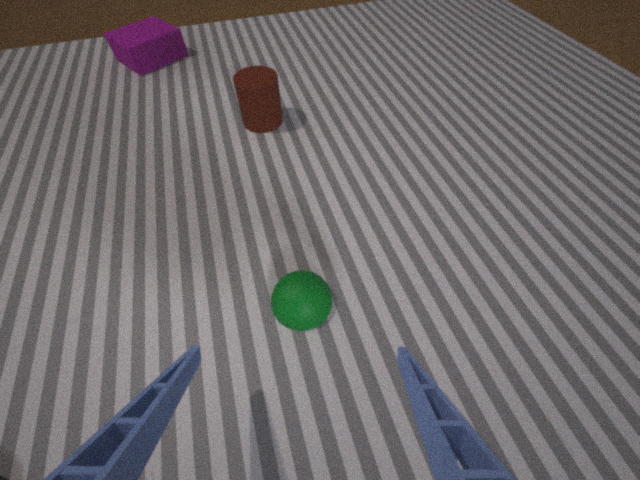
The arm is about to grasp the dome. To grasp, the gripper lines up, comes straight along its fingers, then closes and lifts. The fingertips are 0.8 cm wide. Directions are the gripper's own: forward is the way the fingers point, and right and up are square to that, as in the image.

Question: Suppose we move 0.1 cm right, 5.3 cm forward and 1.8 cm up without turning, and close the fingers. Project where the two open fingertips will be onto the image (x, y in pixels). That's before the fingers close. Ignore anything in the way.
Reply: [233, 270] and [380, 271]

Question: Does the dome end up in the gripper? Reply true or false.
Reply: false
